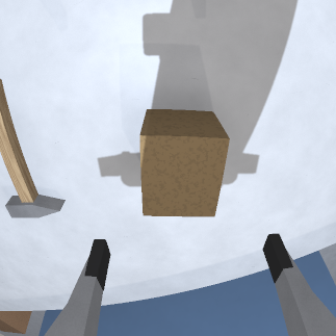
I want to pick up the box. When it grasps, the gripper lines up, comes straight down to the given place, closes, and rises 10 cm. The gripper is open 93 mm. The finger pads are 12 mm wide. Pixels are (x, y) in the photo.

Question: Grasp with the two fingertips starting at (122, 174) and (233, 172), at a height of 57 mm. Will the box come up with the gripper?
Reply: Yes
